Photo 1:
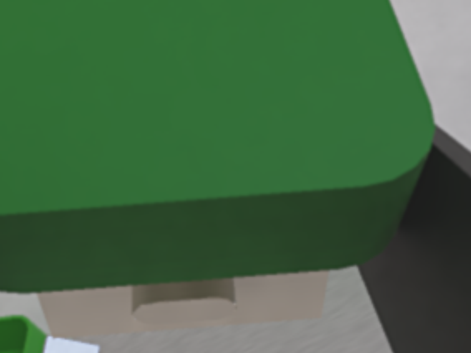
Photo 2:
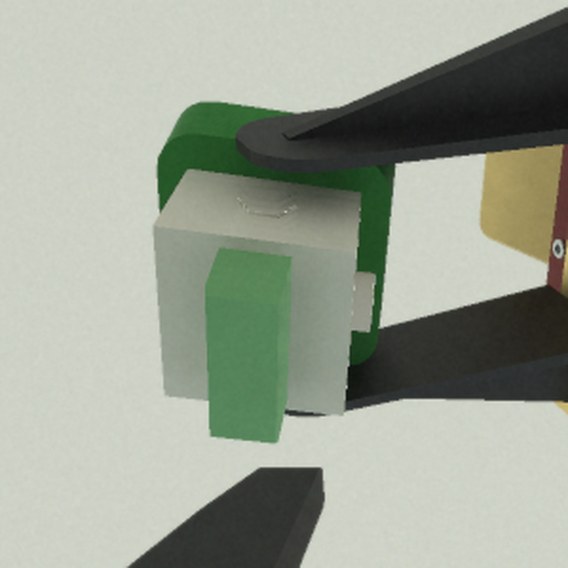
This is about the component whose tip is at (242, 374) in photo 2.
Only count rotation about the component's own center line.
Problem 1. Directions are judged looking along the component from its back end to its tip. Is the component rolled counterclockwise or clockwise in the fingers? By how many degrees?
4 degrees counterclockwise

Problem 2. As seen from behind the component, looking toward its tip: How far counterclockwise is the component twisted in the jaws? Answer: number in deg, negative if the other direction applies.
4
